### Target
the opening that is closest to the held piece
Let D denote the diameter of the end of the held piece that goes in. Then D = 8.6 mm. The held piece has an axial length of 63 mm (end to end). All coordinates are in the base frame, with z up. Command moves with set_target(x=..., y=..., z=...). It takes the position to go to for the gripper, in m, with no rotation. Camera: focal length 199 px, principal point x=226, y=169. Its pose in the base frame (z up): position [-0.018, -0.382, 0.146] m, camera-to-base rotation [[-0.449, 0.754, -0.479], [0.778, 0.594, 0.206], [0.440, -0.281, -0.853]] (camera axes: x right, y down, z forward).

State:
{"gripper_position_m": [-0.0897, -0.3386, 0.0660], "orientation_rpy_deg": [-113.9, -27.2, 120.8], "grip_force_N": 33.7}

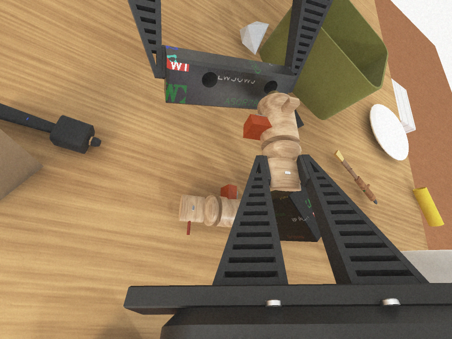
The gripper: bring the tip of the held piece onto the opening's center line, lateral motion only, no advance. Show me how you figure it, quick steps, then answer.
Now at [-0.0897, -0.3386, 0.0660]
Move by [-0.0005, -0.0006, 0.0017]
x: -0.0897 - 0.0005 = -0.0902
y: -0.3386 - 0.0006 = -0.3392
z: 0.0660 + 0.0017 = 0.0677
Answer: set_target(x=-0.0902, y=-0.3392, z=0.0677)
